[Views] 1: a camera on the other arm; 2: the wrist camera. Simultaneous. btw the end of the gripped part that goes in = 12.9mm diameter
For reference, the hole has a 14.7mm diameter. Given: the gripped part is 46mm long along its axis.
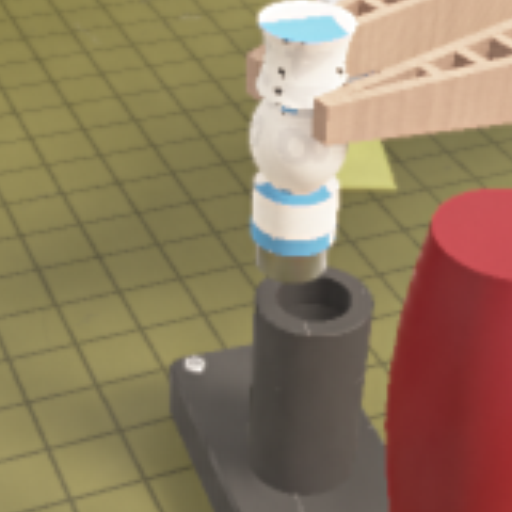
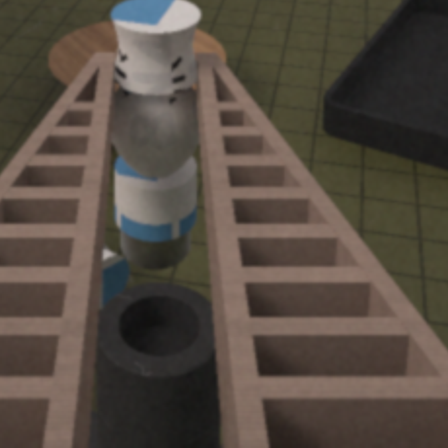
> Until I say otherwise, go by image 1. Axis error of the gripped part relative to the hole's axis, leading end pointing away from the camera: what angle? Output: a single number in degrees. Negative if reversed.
0
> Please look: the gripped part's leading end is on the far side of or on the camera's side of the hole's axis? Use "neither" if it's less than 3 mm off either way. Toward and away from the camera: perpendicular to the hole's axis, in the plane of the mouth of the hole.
camera's side
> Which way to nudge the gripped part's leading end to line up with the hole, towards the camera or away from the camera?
away
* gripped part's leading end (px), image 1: (290, 264)
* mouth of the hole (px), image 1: (314, 297)
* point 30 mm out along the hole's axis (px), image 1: (326, 159)
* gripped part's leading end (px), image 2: (155, 247)
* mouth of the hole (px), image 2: (159, 324)
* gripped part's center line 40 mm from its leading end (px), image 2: (155, 47)
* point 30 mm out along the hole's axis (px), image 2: (159, 177)
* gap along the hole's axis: 1.09 cm
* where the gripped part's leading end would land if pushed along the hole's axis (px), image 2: (155, 297)
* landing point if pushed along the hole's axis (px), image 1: (287, 311)
